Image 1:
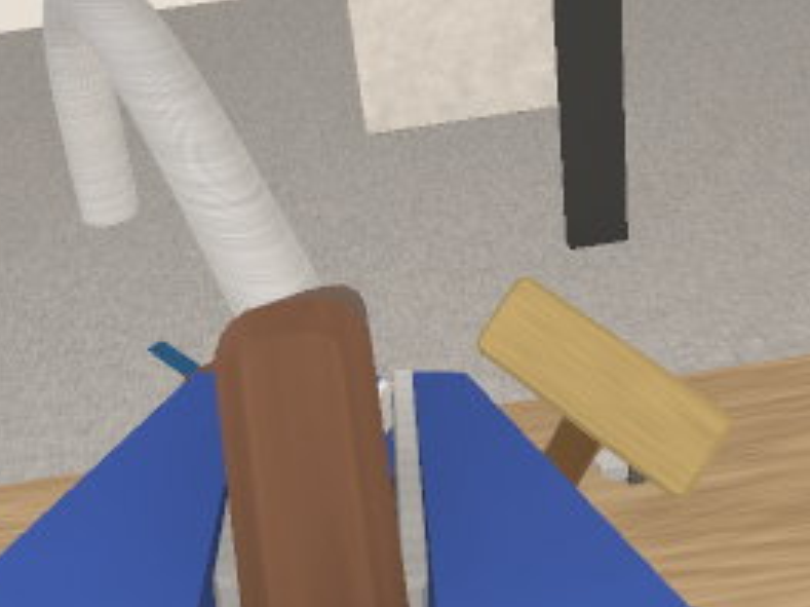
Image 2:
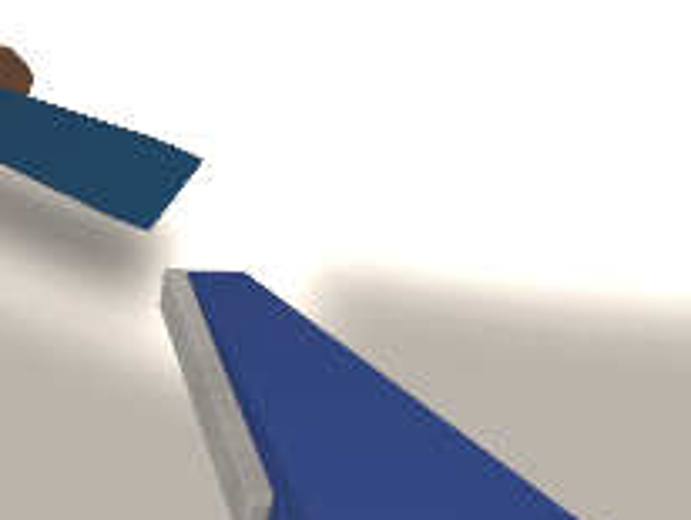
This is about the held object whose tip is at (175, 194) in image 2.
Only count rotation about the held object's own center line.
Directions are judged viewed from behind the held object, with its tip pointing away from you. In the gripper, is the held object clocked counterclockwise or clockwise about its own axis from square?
Counterclockwise

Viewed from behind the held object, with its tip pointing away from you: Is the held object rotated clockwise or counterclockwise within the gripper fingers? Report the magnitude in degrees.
8° counterclockwise

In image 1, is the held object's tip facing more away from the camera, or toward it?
Away
